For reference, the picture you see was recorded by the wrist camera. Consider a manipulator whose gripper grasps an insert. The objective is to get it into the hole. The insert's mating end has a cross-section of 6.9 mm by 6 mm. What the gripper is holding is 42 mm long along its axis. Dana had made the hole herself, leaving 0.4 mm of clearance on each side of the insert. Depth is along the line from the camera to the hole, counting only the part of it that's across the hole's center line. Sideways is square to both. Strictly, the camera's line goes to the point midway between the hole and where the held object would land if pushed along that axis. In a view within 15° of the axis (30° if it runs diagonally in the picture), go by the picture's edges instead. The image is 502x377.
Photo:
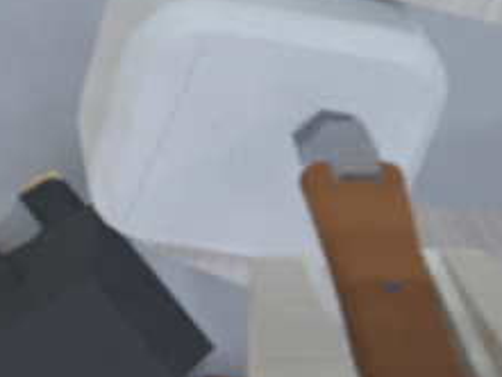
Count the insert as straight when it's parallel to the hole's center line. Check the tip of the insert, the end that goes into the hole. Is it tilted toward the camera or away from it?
Toward the camera
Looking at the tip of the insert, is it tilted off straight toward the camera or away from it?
Toward
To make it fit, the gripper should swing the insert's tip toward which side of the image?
Left
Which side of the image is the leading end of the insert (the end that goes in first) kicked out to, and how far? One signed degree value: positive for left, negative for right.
-5.2°
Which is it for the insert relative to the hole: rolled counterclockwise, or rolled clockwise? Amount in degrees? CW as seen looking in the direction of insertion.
12.2° counterclockwise
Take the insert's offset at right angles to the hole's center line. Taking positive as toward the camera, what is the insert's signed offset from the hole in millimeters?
+2.5 mm
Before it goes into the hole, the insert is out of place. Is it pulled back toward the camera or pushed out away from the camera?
Pulled back
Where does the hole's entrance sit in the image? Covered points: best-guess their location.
x=329, y=140
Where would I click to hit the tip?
x=340, y=144
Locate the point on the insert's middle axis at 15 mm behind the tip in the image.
x=370, y=246
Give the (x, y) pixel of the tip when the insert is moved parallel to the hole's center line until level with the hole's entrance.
x=328, y=118
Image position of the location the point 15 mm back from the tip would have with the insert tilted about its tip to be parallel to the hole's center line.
x=381, y=232
